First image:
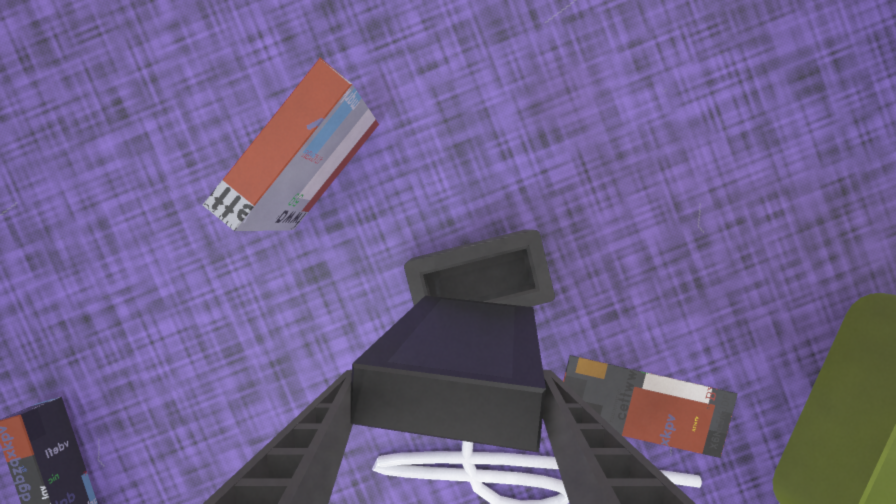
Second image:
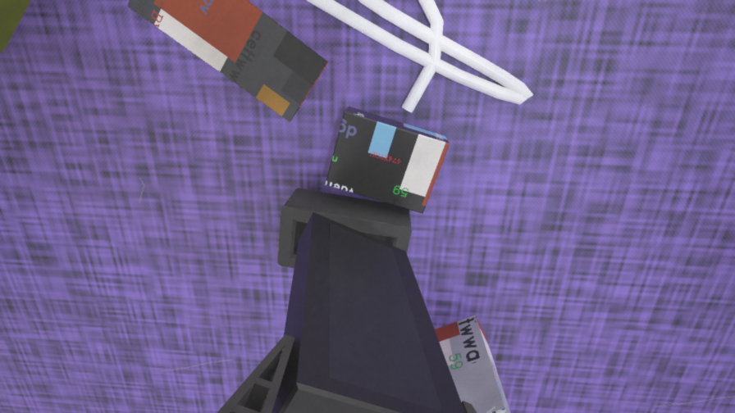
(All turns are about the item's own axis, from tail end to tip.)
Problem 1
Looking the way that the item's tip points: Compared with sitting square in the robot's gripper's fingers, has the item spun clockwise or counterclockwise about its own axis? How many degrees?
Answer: clockwise, 4 degrees

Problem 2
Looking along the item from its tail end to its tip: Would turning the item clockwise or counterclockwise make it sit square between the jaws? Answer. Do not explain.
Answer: counterclockwise

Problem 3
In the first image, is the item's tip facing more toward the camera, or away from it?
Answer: away
